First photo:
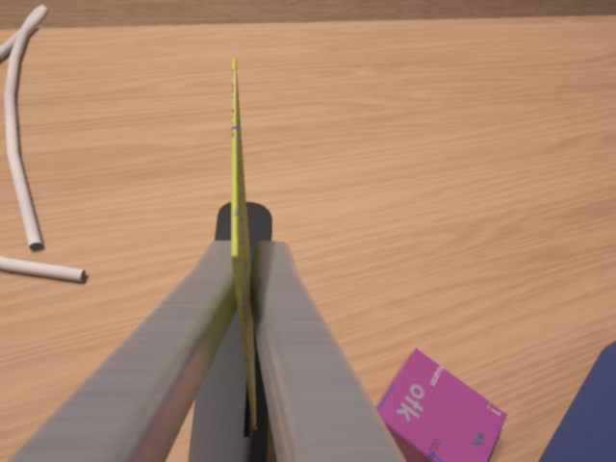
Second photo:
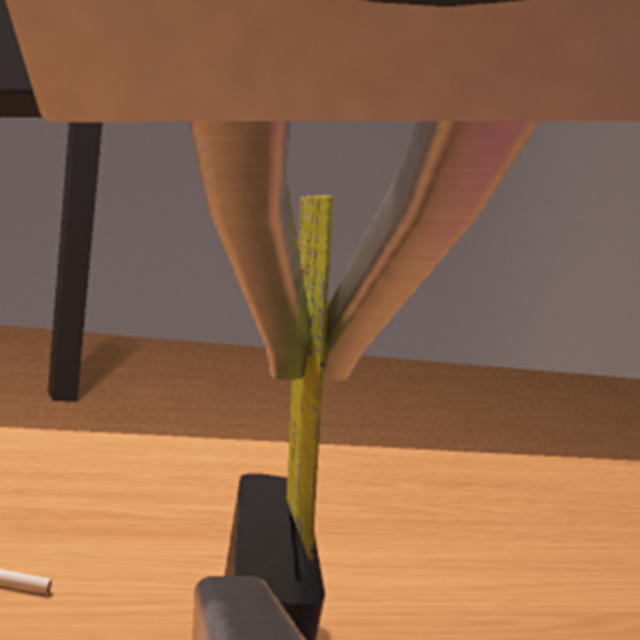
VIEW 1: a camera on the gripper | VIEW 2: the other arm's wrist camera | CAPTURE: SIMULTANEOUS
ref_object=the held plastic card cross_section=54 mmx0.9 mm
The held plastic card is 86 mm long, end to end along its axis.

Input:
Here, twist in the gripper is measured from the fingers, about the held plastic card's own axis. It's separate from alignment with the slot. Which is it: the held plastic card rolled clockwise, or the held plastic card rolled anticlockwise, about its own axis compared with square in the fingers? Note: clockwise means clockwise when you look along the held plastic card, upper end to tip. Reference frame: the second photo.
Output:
Anticlockwise
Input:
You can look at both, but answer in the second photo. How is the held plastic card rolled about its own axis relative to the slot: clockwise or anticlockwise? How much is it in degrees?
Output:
Anticlockwise, 4 deg
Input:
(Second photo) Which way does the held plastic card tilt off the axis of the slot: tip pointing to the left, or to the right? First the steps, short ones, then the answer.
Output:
Tip at (298, 526)
50 mm back along its center line: (307, 344)
If it were straight, that would be at (331, 346)
The difference has a component of 23.9 px to the left
At about 3.88 px/mm, that's 23.9 / 3.88 = 6.2 mm
Its upper end leans asin(6.2 / 50) = 7° that way, so its tip points to the right
So: Right
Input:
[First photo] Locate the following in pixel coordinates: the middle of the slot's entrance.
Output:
(251, 350)
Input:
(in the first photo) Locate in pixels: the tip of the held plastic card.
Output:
(252, 343)
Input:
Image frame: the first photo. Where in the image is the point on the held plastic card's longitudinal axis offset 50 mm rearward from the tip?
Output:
(244, 253)
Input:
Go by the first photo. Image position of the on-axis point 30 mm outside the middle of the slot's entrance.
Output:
(259, 307)
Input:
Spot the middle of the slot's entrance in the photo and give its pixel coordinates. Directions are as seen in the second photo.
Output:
(295, 544)
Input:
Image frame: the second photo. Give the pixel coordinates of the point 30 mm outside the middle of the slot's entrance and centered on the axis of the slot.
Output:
(314, 440)
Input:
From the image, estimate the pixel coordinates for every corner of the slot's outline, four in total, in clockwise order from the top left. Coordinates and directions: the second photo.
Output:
(289, 514), (293, 515), (301, 580), (296, 579)
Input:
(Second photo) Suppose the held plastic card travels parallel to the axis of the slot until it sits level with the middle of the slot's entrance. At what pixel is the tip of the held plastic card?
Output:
(295, 544)
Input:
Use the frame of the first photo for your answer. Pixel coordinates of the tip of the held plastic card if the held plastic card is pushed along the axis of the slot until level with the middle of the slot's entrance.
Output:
(250, 350)
